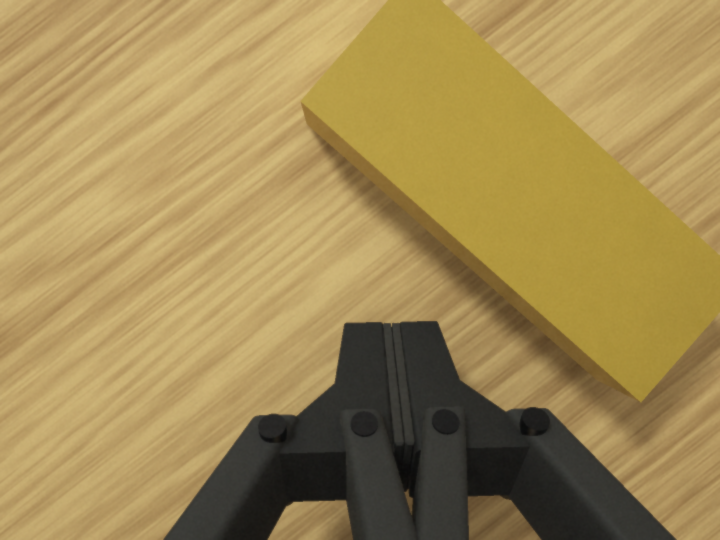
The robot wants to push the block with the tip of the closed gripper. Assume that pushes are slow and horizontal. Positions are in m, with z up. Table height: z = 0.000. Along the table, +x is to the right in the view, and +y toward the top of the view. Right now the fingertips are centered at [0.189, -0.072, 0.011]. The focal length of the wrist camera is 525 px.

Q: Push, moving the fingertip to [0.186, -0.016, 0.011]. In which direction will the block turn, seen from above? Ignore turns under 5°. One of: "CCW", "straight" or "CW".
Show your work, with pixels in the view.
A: The push goes from [389, 349] to [375, 84].
In the view, it goes mostly up.
The center of mass is at [513, 197].
The push's line passes left of the center of mass.
Pushing up, left of the center of mass, turns it clockwise.
Answer: CW
